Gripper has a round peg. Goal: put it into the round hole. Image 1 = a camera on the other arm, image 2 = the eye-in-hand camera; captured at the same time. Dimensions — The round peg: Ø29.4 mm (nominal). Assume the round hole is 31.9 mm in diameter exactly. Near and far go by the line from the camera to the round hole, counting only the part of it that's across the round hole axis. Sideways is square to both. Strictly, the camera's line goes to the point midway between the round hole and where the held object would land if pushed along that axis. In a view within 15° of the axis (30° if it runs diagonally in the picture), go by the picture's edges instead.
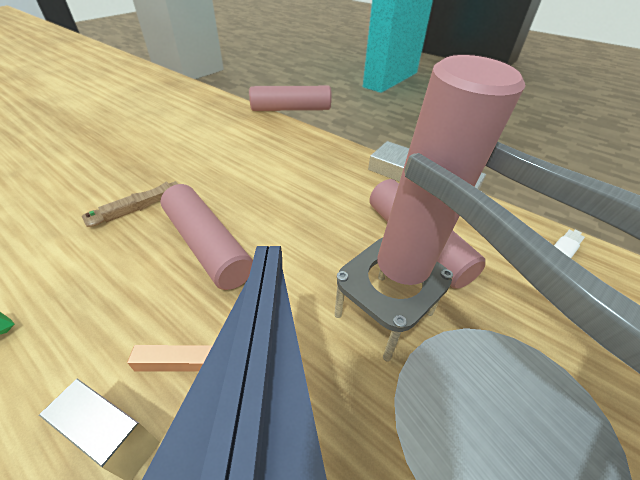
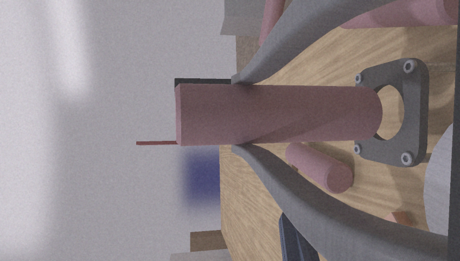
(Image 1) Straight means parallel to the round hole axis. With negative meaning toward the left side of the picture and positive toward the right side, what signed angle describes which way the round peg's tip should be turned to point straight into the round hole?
+3°

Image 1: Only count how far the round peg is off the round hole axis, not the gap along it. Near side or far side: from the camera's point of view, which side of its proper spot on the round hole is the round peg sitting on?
Near side

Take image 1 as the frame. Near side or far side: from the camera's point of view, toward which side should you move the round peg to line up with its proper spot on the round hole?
Far side

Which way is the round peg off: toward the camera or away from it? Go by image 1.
Toward the camera, 2 mm.

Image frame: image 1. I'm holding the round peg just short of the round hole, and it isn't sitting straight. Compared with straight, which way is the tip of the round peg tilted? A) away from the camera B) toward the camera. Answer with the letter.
A

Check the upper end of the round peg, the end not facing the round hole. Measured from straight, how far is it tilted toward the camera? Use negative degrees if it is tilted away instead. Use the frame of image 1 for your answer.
2°

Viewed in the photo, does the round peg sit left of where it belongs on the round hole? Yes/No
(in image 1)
No

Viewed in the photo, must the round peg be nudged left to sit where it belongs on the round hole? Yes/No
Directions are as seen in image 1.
Yes
